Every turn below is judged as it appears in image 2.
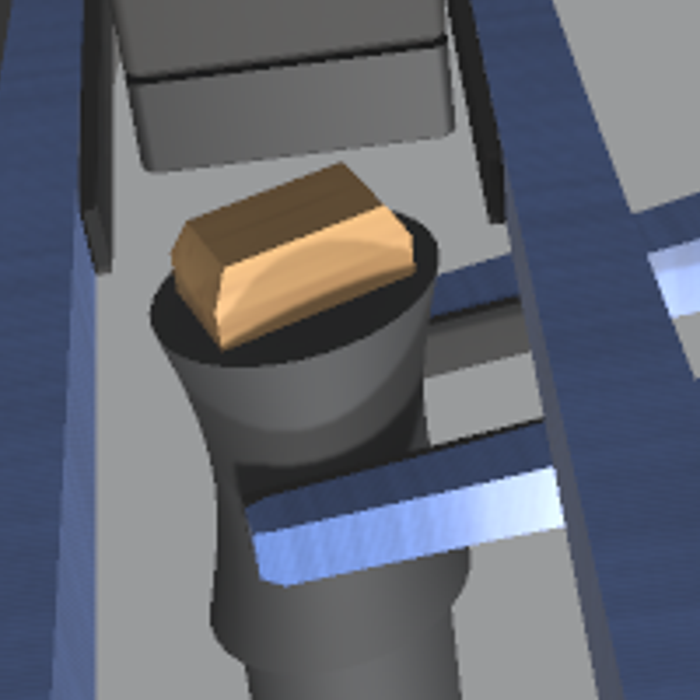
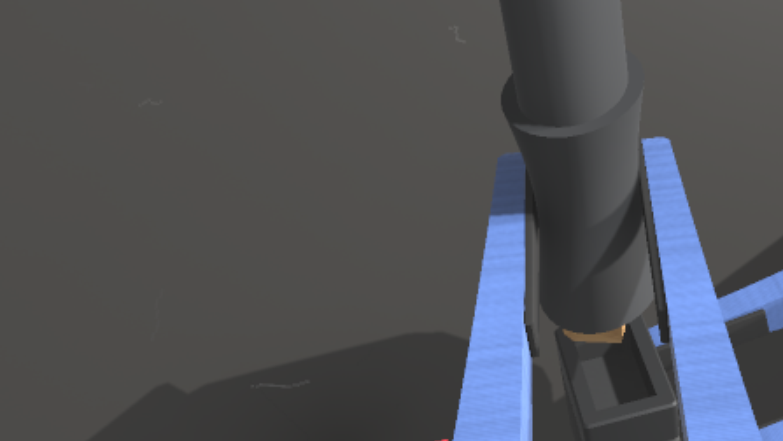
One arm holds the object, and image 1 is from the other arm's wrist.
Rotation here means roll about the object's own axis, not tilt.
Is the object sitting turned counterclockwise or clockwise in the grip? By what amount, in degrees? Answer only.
13 degrees clockwise

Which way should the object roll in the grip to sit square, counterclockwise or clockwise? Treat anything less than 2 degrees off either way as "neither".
counterclockwise
